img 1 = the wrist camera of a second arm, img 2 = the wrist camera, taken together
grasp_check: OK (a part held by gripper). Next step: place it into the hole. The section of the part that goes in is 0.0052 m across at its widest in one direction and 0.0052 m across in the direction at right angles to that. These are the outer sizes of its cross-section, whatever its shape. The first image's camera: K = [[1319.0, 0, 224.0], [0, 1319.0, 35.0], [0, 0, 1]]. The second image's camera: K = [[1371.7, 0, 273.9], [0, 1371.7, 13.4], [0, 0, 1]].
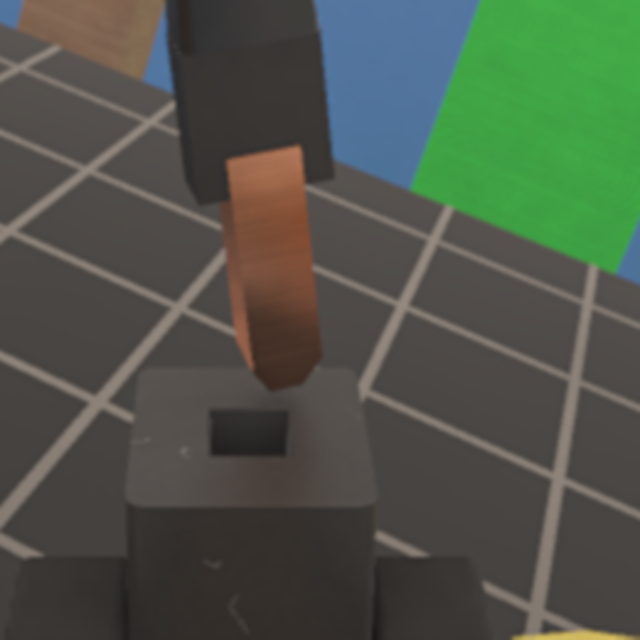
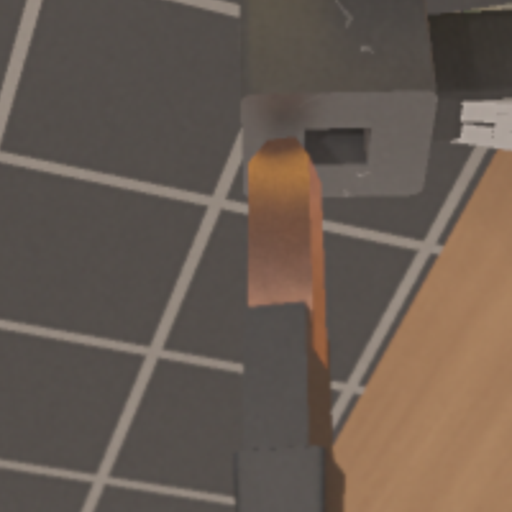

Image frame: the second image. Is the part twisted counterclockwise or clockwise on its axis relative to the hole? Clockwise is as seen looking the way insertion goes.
Counterclockwise

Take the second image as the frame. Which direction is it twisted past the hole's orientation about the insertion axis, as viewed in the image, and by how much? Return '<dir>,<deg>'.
counterclockwise,13

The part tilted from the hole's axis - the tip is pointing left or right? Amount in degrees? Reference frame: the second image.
Right, 1 degree

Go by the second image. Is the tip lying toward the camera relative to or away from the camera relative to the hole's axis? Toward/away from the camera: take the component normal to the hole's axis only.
Toward

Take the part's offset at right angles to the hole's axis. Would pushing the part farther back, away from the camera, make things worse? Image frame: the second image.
No

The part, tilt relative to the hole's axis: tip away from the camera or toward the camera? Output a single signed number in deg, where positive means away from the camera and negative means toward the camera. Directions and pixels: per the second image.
-6

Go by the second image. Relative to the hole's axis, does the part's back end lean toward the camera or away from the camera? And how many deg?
Away, 6 degrees
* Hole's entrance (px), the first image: [249, 431]
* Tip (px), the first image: [282, 380]
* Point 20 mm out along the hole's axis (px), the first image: [251, 170]
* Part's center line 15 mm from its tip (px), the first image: [260, 193]
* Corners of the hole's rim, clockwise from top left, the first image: [209, 408], [287, 408], [291, 455], [208, 455]
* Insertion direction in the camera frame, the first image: [0.00, 0.95, 0.30]
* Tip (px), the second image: [284, 144]
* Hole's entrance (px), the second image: [336, 147]
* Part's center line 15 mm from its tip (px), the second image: [287, 312]
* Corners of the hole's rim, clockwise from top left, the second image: [304, 130], [370, 128], [366, 164], [303, 165]
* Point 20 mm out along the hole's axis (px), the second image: [350, 360]
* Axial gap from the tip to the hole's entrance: 1.2 mm
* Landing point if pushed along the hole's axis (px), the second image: [284, 132]
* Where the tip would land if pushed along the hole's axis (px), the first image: [281, 394]

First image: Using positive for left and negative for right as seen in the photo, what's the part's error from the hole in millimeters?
-2.3 mm
